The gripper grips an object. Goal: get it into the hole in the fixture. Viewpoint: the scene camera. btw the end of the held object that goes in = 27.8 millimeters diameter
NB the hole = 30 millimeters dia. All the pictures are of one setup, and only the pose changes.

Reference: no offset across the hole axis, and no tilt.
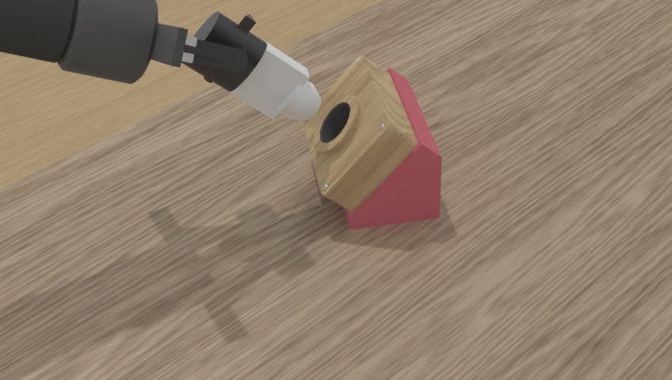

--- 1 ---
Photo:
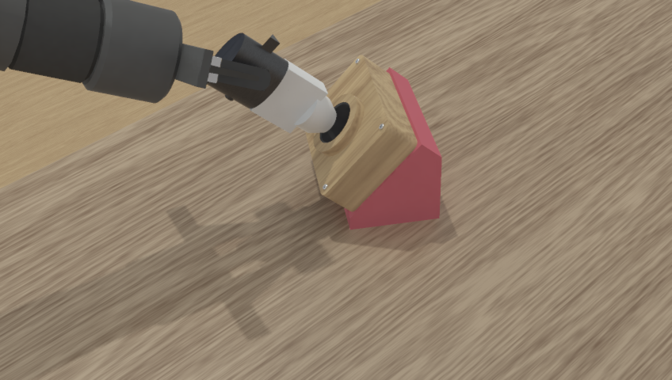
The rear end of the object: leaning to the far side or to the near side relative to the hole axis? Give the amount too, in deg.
8° to the near side
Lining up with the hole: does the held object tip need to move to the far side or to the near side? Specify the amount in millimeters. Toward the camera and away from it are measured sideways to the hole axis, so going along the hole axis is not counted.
5.6 mm to the near side
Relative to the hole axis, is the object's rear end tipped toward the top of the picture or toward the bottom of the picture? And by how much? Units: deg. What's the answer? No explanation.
1° down

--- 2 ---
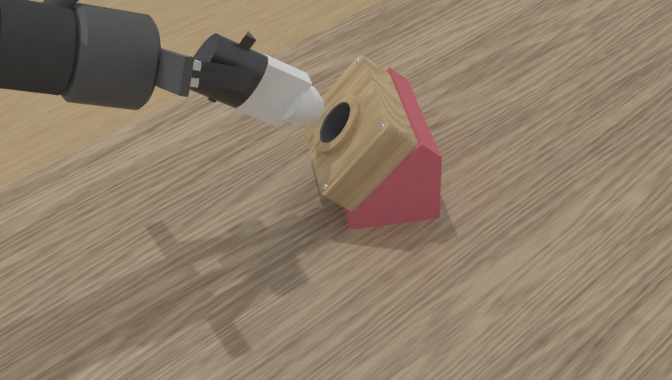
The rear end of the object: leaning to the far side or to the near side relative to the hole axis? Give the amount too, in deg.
8° to the near side
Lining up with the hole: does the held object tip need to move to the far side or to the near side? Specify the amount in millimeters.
0.3 mm to the far side
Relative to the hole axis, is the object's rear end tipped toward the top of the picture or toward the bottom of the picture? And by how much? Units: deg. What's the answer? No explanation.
7° down

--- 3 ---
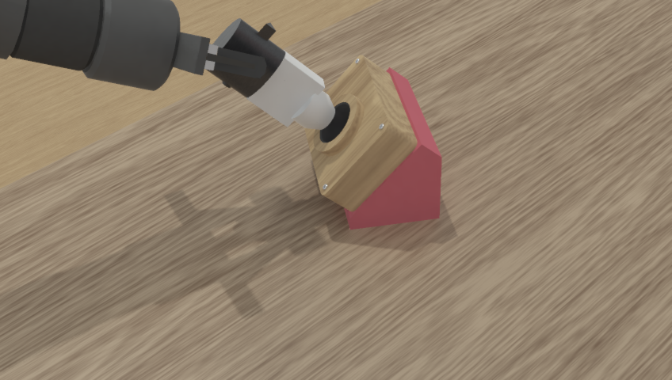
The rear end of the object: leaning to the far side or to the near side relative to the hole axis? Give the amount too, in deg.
2° to the far side
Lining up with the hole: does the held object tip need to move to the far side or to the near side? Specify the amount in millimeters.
8.9 mm to the near side
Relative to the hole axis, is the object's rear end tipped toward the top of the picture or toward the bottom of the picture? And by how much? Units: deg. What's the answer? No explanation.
3° up

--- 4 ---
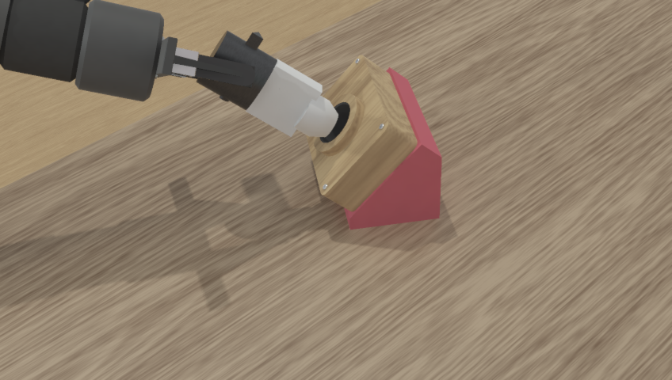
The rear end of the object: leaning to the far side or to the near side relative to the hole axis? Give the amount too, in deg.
13° to the far side
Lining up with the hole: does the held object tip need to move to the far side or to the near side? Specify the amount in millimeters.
4.0 mm to the far side

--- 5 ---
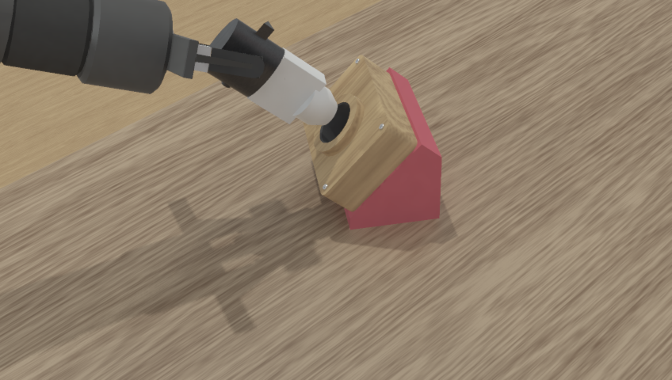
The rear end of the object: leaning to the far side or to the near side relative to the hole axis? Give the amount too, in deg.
0°
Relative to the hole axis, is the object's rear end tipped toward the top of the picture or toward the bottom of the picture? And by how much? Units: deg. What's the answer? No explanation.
0°

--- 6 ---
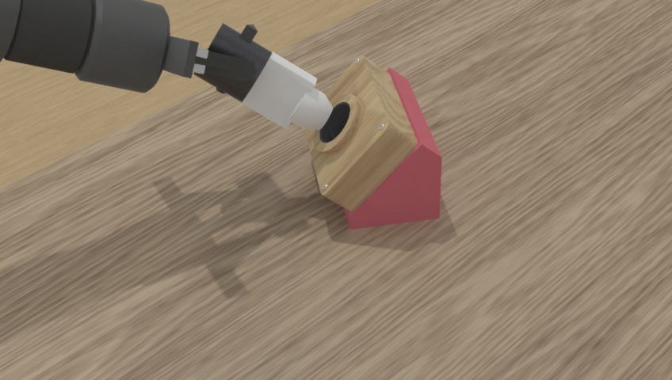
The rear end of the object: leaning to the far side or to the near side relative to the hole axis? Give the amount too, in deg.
18° to the far side
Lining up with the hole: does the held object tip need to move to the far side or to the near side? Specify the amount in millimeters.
5.9 mm to the near side

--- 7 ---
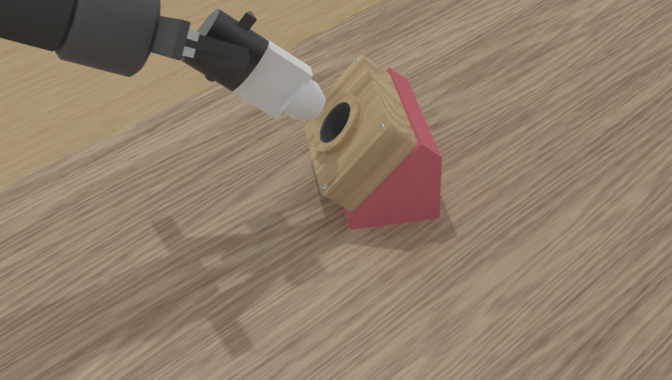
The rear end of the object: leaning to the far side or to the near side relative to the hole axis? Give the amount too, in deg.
3° to the far side
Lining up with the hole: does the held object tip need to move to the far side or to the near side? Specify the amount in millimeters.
13.4 mm to the far side
